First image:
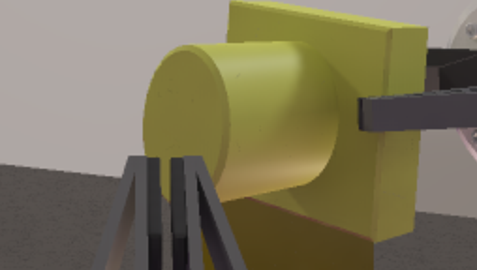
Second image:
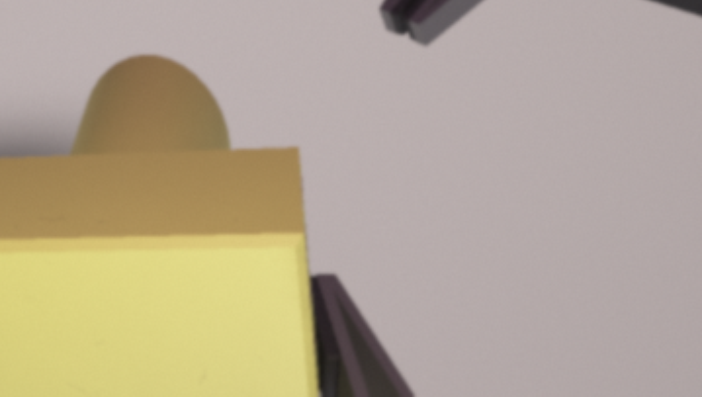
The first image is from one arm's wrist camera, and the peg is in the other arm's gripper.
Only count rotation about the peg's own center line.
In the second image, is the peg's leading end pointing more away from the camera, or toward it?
Away
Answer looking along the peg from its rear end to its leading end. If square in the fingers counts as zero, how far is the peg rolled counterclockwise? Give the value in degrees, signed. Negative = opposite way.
8
